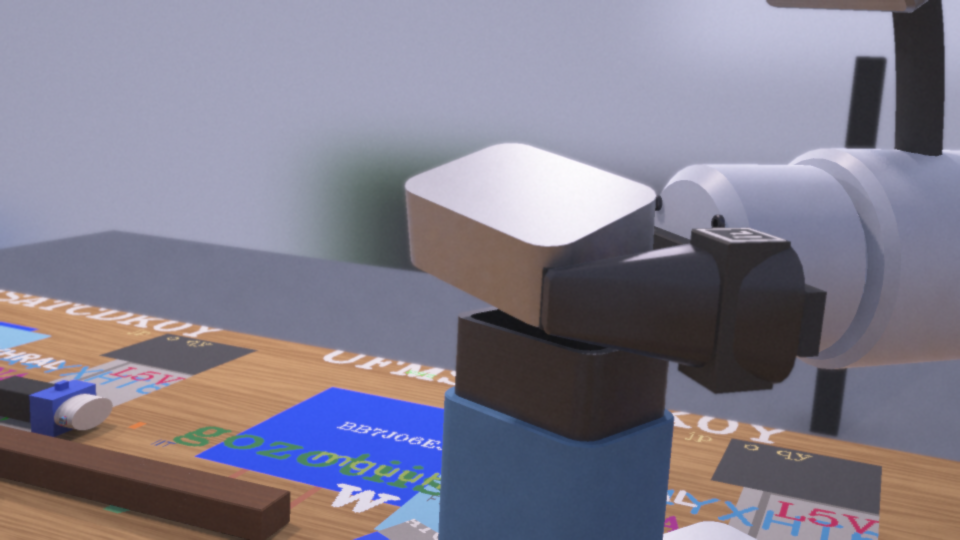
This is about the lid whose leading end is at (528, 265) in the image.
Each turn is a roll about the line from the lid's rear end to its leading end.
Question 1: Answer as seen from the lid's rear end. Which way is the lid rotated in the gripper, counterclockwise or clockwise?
Counterclockwise

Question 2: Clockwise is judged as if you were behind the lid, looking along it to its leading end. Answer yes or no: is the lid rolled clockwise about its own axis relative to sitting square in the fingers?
No

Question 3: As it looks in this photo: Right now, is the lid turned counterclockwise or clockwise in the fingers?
Counterclockwise
